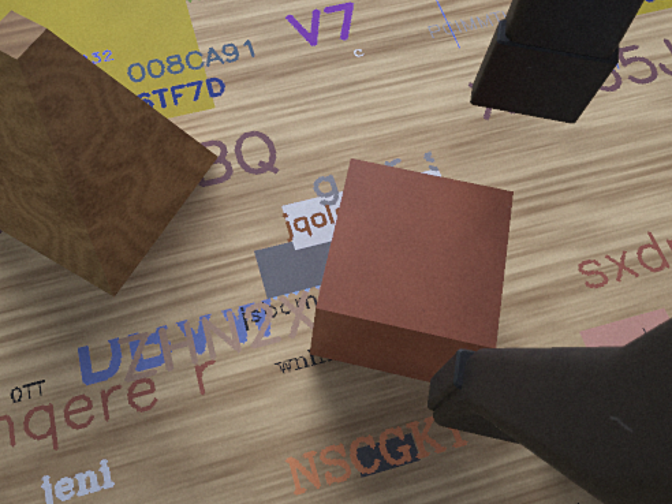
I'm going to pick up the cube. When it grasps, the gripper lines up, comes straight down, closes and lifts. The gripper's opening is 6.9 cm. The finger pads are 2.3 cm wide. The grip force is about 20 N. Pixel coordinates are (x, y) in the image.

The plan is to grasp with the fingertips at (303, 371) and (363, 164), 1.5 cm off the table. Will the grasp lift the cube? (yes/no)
yes
